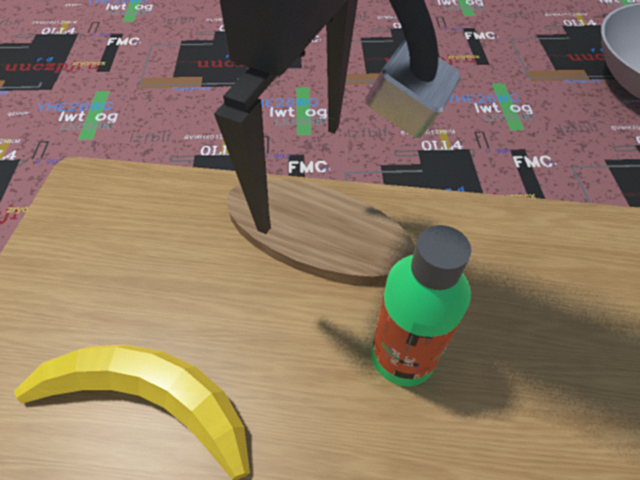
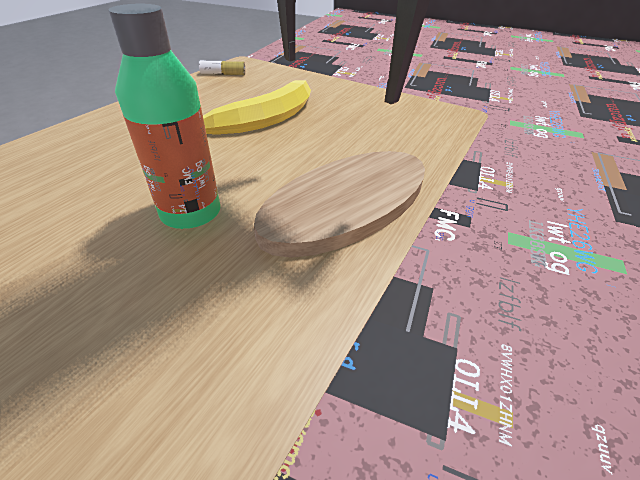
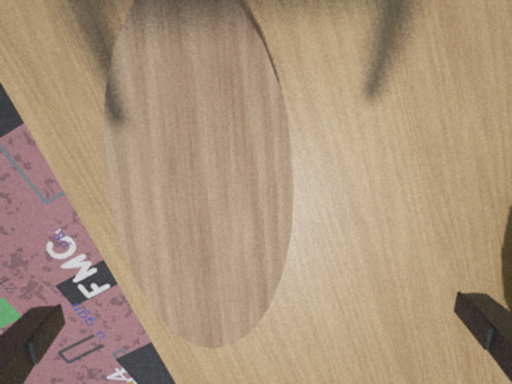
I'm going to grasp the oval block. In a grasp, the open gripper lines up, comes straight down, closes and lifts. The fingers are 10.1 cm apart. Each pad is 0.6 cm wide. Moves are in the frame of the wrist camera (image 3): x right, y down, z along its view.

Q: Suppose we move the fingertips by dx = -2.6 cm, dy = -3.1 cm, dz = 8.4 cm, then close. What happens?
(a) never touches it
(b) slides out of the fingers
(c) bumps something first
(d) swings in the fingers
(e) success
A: e

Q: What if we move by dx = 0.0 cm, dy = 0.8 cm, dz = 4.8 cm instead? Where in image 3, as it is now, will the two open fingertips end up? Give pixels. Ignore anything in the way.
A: (127, 292) and (389, 284)

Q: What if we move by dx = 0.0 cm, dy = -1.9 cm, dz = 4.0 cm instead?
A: (120, 226) and (397, 218)

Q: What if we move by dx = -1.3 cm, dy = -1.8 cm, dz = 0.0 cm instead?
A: (14, 241) and (405, 230)

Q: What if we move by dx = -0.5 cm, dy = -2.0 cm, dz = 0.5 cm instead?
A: (53, 232) and (426, 222)
